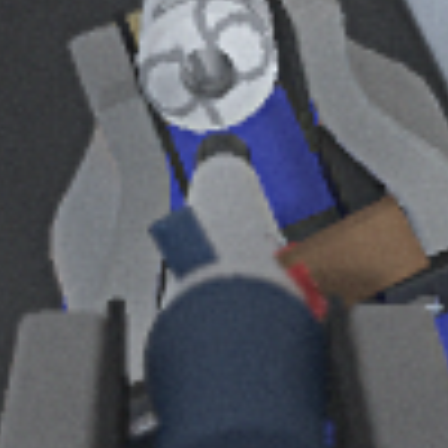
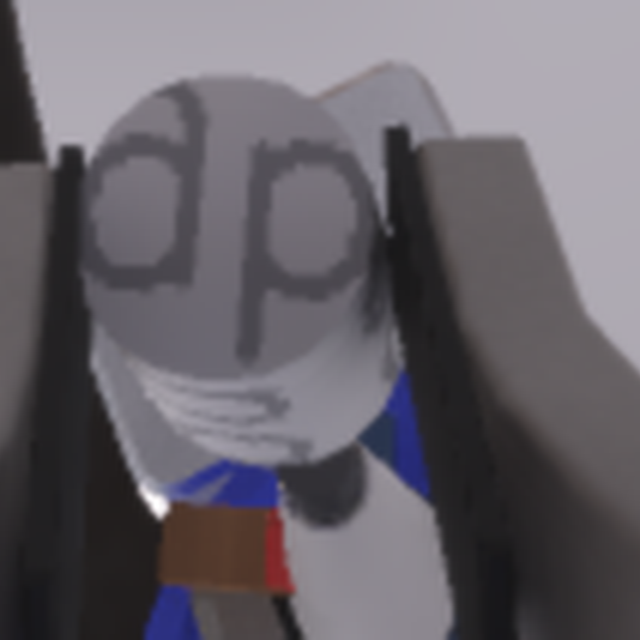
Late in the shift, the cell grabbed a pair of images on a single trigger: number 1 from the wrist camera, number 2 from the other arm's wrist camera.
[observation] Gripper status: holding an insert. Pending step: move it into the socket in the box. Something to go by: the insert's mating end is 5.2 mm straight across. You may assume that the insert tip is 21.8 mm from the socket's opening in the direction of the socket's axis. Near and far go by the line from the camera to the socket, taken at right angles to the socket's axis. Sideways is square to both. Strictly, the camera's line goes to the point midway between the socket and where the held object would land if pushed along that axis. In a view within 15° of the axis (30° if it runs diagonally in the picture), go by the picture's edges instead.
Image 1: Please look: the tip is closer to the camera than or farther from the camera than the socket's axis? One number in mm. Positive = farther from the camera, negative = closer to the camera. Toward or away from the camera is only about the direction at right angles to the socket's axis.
0
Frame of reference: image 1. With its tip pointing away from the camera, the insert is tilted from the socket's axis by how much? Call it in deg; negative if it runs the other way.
+1
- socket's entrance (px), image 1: (207, 74)
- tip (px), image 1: (222, 158)
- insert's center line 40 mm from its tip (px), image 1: (238, 385)
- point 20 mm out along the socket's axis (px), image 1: (209, 148)
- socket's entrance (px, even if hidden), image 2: (277, 337)
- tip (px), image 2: (312, 452)
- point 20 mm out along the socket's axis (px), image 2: (325, 431)
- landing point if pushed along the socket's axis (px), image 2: (258, 352)
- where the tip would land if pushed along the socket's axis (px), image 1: (219, 76)
